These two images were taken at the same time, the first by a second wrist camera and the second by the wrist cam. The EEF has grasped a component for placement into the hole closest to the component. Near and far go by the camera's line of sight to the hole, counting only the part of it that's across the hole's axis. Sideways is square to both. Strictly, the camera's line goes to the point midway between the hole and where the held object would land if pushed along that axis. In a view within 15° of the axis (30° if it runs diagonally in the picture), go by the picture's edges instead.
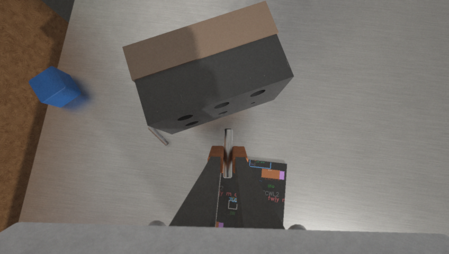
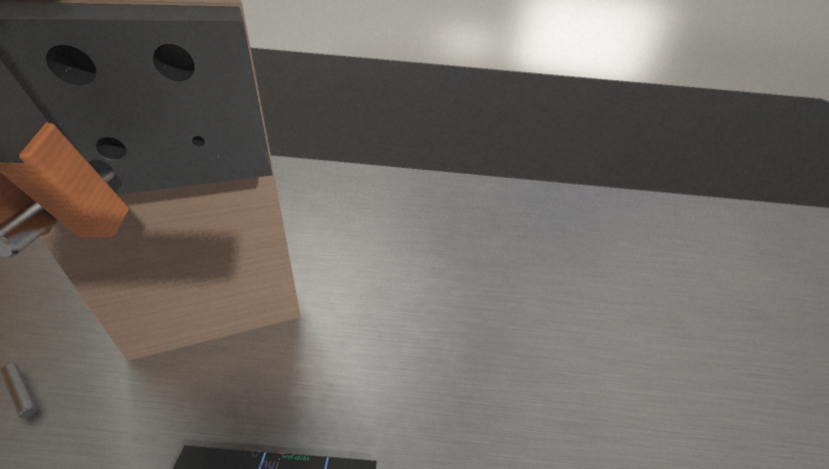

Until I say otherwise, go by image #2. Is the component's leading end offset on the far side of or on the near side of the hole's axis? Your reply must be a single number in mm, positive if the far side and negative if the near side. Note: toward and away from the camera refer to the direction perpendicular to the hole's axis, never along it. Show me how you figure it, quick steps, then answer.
Image #2: leading end at (103,168), hole at (111,149)
Image #1: leading end at (228,128), hole at (222,113)
Let g be the gap along the axis, d the offset away from image #2's camera, and s the offset to the right in image #2
s ≈ 0.4 mm
In image #2 it looks 6.6 mm out along the axis: 0.47 g + 0.88 d = 6.6
In image #1 it looks 13.6 mm out along the axis: 0.98 g + 0.15 d + 0.13 s = 13.6
Solving: g = 13.8 mm, d = 0.1 mm
Final answer: 0.1
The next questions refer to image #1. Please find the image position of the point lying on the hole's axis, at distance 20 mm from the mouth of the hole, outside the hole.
(230,136)
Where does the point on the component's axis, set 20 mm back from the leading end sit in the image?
(227,153)
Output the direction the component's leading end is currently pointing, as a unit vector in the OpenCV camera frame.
[0.02, -0.99, 0.14]
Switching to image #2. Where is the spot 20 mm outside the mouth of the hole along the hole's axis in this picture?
(97,177)
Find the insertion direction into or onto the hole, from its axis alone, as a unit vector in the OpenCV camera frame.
[-0.38, -0.59, 0.71]
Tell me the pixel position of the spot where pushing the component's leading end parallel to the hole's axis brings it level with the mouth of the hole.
(112,149)
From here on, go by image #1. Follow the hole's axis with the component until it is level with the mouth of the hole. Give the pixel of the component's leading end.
(222,113)
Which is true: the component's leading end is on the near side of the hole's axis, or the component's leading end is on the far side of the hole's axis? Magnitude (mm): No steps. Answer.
0.3 mm to the far side
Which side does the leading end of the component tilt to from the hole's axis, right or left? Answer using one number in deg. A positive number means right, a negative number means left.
20
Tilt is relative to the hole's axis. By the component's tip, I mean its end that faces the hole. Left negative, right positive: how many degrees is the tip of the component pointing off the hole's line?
20°
